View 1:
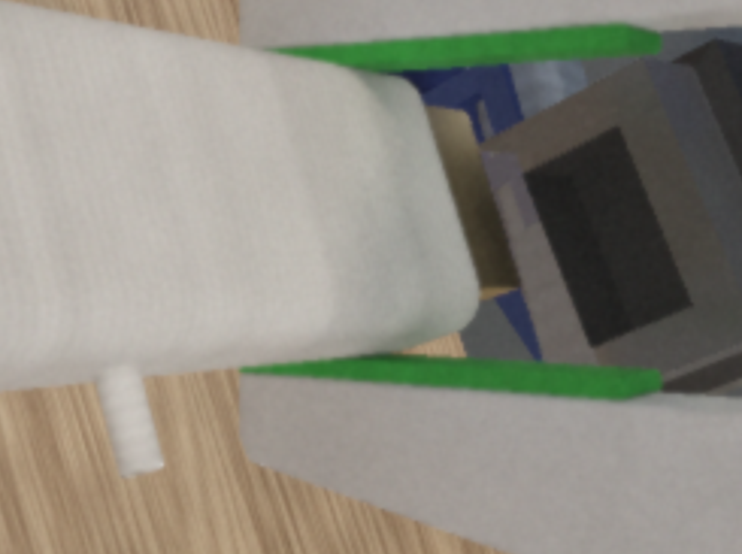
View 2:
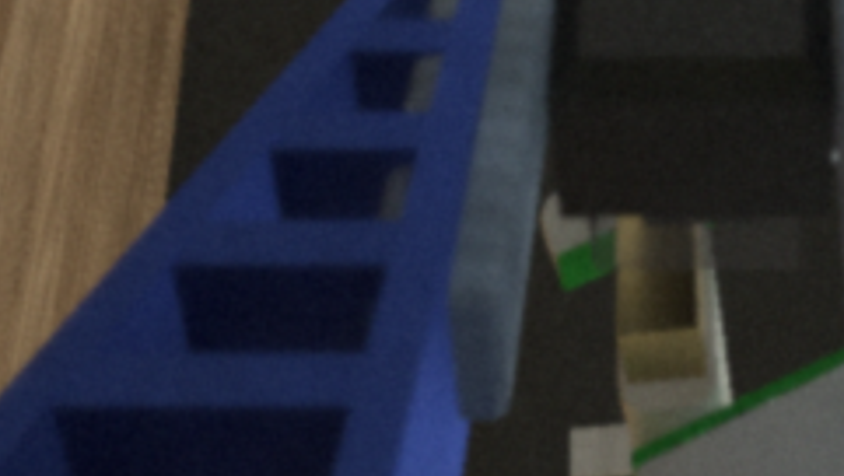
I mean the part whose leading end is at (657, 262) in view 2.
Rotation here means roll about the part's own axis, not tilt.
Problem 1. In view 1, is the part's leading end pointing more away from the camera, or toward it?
Away
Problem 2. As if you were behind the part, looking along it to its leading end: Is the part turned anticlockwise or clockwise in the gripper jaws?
Anticlockwise
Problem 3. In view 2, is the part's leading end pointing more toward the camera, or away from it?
Toward
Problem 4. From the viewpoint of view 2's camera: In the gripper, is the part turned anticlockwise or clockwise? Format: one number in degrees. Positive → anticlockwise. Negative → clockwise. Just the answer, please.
-19.9
